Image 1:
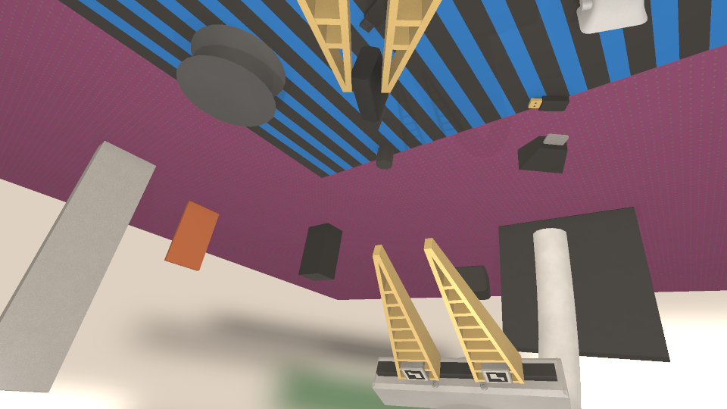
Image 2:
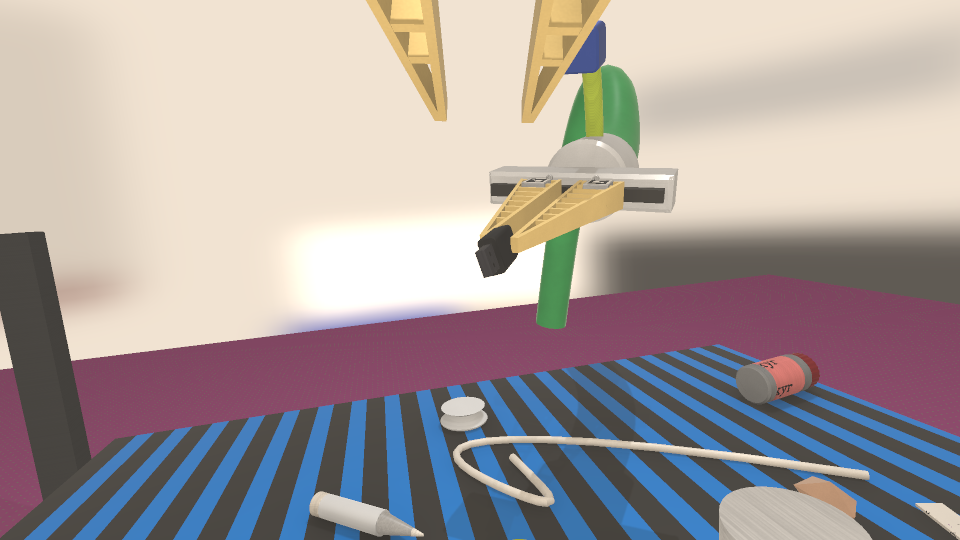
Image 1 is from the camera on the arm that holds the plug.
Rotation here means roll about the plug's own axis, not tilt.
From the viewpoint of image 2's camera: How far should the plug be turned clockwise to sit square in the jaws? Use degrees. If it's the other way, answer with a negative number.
18
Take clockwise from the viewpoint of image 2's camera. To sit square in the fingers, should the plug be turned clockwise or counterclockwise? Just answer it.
clockwise
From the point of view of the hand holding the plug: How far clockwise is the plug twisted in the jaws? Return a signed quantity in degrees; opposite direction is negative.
18
